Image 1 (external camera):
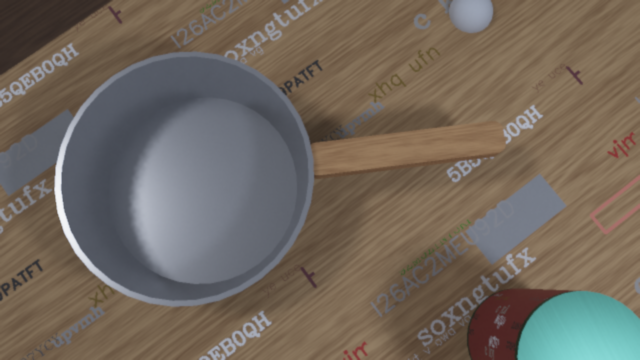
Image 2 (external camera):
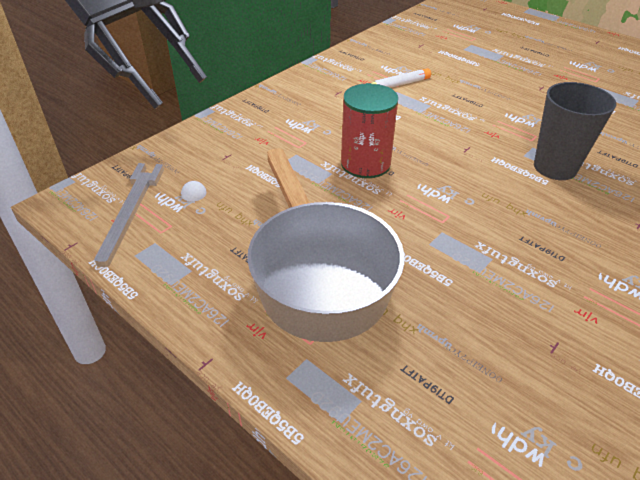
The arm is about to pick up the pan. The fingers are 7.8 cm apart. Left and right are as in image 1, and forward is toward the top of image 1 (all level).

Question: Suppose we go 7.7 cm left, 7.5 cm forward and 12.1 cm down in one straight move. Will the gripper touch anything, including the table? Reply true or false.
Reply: true
